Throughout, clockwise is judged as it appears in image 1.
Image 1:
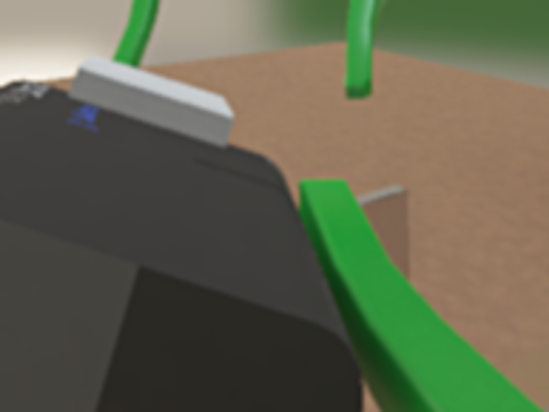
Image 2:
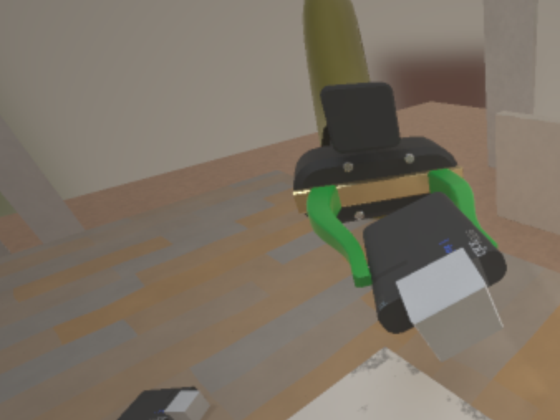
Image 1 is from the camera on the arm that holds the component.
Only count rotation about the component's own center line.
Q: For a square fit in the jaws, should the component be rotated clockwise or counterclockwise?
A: Counterclockwise
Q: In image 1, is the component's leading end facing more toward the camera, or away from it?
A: Away
